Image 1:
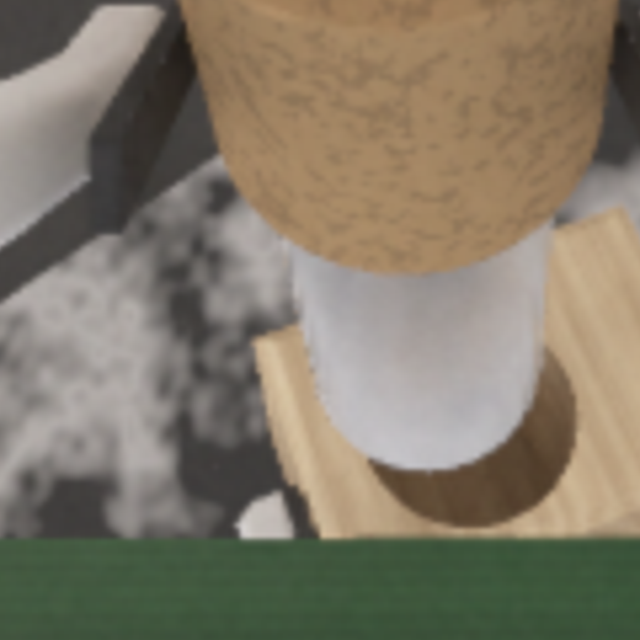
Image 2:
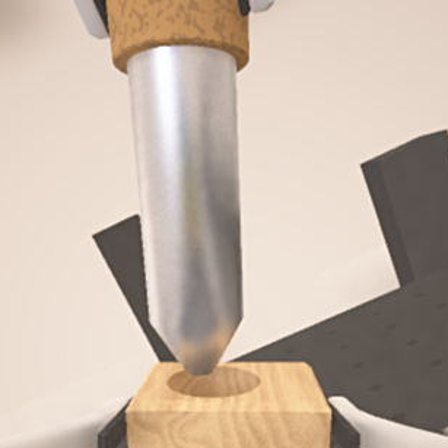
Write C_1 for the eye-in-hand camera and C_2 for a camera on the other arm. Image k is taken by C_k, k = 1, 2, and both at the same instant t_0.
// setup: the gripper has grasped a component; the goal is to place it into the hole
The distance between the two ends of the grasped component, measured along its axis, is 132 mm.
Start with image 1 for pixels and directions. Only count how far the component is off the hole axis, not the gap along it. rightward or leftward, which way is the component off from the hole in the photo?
leftward

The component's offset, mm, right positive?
-6 mm

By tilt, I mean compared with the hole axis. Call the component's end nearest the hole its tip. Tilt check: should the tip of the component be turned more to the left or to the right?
left

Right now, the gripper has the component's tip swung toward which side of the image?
Right

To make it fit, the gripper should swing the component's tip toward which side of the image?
Left

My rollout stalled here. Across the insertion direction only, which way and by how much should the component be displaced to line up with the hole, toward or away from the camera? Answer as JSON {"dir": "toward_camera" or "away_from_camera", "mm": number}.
{"dir": "toward_camera", "mm": 1}

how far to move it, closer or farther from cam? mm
closer, 1 mm
